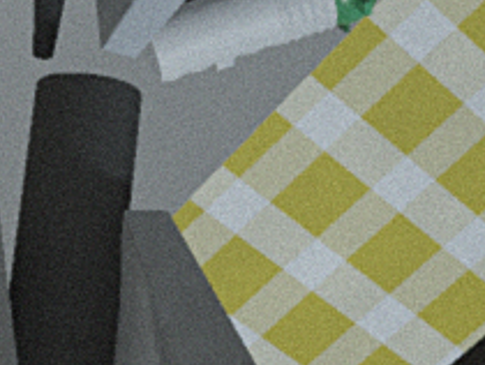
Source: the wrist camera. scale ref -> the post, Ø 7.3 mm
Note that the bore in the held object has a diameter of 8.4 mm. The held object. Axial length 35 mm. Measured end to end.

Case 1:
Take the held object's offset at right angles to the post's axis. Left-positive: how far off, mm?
-5.0 mm
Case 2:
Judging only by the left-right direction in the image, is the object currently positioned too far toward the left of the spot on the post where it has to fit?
No
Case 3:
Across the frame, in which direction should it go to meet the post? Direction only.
left
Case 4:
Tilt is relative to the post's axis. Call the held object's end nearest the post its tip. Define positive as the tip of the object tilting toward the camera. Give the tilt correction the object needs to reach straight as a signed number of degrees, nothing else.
-5.6
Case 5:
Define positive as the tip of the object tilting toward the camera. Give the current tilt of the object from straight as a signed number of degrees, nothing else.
5.6
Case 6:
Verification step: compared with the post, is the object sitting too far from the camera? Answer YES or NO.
NO
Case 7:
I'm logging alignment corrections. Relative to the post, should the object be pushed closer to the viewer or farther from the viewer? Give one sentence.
It should be pushed farther from the viewer.
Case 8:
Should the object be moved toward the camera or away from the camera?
away from the camera
